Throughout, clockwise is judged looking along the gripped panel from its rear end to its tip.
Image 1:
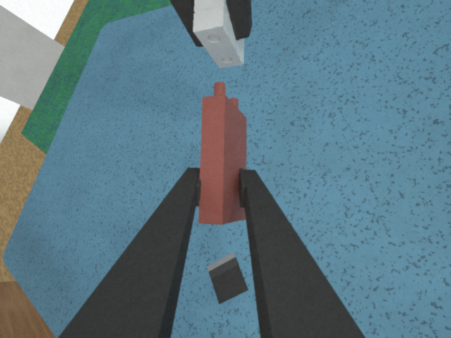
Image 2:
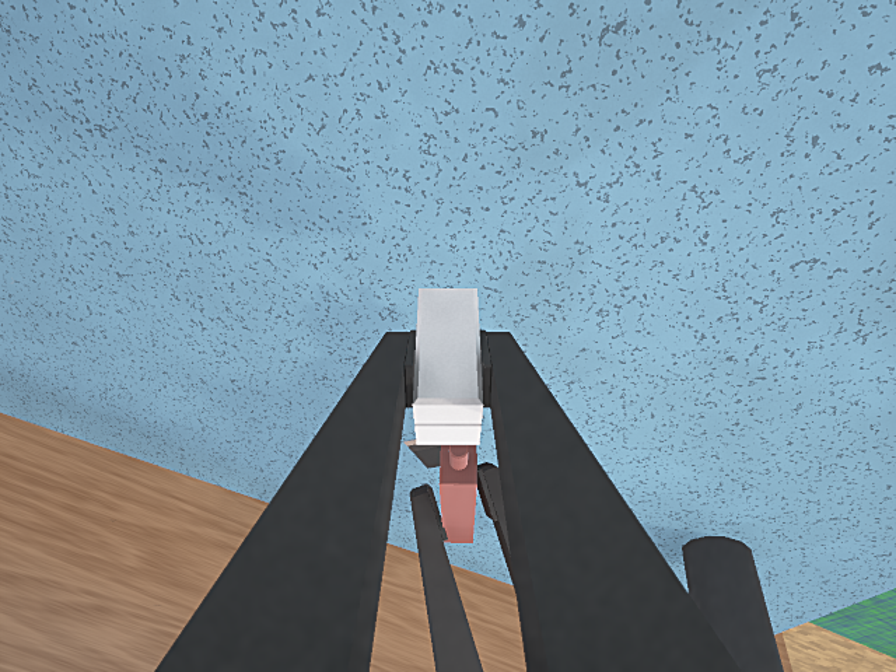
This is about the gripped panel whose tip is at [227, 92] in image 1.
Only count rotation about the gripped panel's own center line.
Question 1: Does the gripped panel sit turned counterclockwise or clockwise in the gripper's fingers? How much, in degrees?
counterclockwise, 23°
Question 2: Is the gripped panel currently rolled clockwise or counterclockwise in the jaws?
counterclockwise
